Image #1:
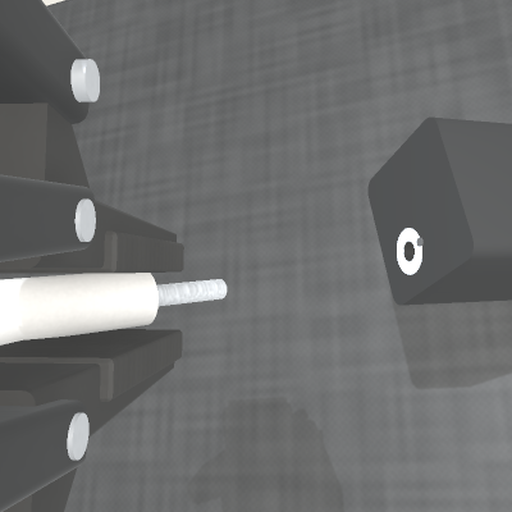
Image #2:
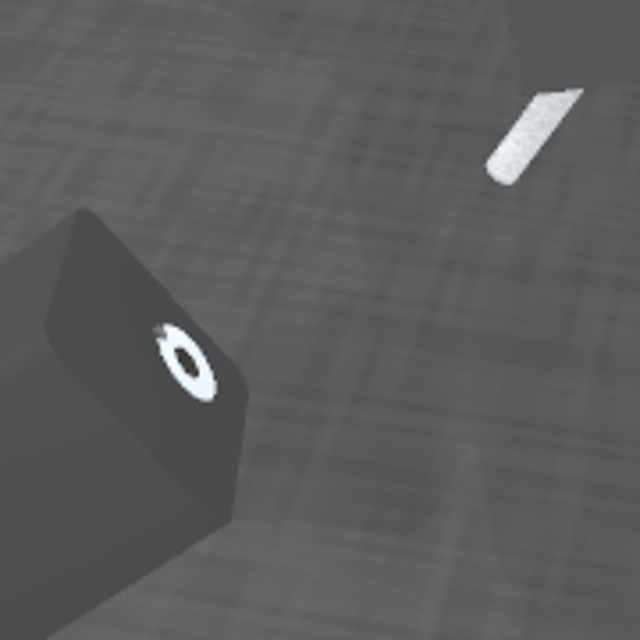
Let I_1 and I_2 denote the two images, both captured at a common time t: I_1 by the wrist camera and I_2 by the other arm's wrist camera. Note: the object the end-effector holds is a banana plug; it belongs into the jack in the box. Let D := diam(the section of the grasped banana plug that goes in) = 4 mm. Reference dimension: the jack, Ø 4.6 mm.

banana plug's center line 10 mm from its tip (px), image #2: (547, 110)
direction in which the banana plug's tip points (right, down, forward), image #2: [-0.57, 0.77, 0.28]
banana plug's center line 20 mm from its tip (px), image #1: (134, 298)
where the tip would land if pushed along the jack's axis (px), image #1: (405, 283)
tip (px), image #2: (496, 177)
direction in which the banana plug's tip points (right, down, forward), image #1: [0.75, 0.00, 0.67]
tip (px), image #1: (223, 288)
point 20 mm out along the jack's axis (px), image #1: (329, 252)
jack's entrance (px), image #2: (186, 362)

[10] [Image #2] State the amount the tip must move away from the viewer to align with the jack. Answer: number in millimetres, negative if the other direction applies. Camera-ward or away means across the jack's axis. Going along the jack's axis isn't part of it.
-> -7.2

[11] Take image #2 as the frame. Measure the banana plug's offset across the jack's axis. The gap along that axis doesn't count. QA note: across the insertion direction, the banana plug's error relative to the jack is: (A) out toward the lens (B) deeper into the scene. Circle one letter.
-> B
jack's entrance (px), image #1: (409, 251)

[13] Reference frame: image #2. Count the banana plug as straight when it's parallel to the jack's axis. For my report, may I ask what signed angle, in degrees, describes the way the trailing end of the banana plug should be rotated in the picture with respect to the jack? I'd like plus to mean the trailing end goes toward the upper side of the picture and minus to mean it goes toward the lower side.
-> -19°
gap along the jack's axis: 43.1 mm
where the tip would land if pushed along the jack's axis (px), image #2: (215, 363)

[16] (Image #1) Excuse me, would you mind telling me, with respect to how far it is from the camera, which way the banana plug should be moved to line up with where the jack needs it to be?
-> Nearer the camera

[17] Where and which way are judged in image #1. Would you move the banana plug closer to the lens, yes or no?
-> Yes

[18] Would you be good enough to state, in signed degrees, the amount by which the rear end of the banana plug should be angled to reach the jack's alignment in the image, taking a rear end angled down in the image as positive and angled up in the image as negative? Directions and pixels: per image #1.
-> -3°

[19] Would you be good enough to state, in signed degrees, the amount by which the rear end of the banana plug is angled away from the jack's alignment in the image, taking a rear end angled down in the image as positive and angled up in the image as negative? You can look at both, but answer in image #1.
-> +3°

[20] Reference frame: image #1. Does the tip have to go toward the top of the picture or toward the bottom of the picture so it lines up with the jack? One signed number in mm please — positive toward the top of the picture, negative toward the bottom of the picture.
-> 7.1
